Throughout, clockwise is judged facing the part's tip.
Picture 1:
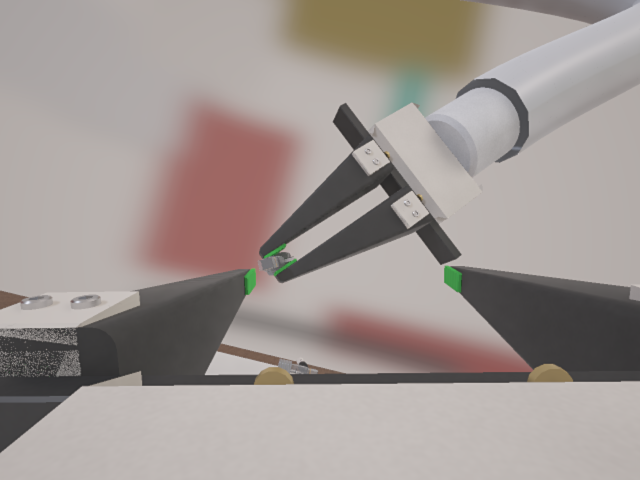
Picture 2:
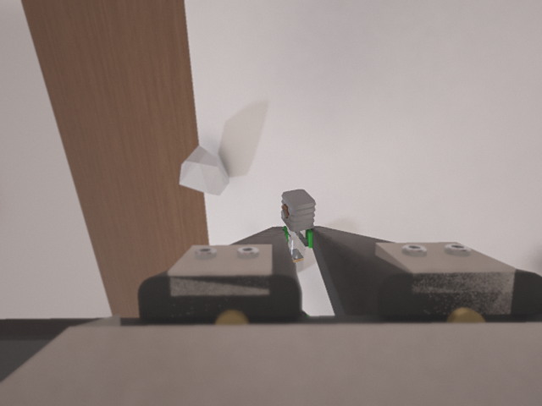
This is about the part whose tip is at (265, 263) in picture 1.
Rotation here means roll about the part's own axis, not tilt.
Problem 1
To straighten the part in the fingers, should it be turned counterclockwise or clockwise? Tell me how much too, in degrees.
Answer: counterclockwise, 20°

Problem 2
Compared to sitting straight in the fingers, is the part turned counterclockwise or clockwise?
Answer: clockwise
